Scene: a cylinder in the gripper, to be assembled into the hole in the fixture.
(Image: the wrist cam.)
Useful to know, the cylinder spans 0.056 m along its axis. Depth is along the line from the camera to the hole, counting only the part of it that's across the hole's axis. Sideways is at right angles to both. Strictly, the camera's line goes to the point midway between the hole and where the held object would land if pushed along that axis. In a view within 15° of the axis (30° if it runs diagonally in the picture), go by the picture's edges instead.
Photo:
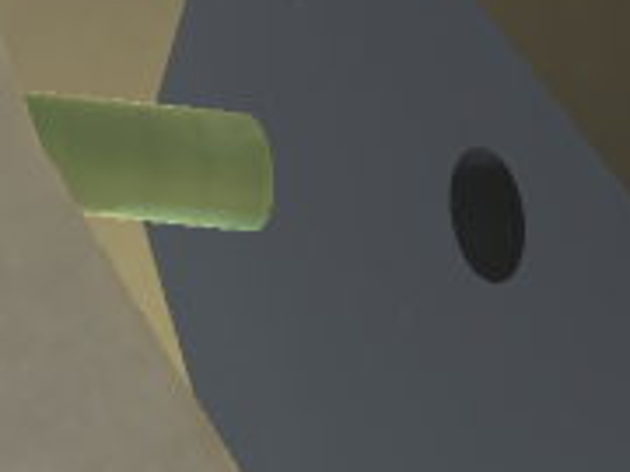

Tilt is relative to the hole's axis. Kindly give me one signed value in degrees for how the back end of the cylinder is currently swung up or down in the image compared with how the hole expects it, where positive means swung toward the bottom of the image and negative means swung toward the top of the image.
+2°
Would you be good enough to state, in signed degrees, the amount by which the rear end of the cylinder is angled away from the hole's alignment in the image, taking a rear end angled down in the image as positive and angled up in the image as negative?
+2°
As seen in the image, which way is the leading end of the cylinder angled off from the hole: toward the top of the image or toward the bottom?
top
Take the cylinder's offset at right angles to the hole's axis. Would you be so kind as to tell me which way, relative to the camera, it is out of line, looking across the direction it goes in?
Toward the camera
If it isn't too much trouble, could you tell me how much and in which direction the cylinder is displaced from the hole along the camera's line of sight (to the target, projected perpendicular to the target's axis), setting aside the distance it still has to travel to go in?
1.4 mm toward the camera
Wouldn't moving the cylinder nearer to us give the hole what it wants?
No
